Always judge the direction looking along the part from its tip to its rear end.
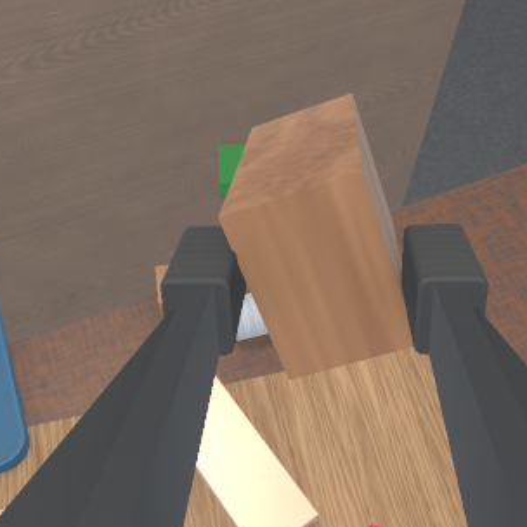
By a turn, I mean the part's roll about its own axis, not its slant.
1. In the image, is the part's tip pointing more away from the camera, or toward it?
away

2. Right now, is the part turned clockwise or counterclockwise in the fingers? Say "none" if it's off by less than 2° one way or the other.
clockwise

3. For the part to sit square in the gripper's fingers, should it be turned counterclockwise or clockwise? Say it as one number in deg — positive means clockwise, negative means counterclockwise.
-18
